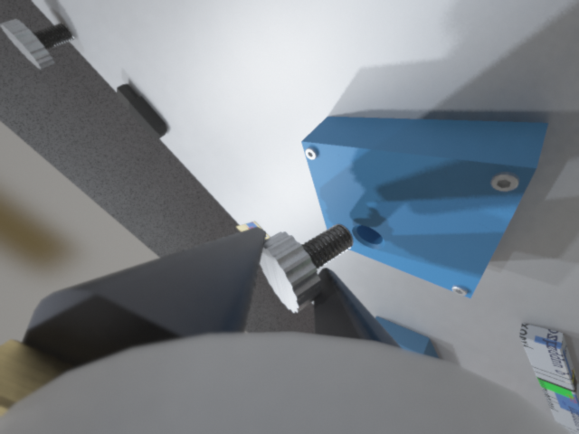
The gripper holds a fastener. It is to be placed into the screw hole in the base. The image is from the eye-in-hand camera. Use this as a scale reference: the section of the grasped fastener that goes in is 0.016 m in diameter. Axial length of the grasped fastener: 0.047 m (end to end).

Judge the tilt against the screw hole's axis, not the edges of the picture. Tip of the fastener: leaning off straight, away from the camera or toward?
Away

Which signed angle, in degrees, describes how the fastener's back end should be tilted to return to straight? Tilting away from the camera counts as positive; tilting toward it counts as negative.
+6°

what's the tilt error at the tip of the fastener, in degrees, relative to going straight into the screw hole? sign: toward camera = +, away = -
-6°

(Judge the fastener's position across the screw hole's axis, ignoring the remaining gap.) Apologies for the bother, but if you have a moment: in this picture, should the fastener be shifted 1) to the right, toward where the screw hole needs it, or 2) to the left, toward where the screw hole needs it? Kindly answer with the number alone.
1

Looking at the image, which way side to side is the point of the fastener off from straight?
Right

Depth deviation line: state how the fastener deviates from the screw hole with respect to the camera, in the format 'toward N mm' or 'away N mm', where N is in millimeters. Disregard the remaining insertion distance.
toward 3.3 mm

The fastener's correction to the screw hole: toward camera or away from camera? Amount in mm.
Away from camera, 3.3 mm.

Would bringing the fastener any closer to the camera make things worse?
Yes
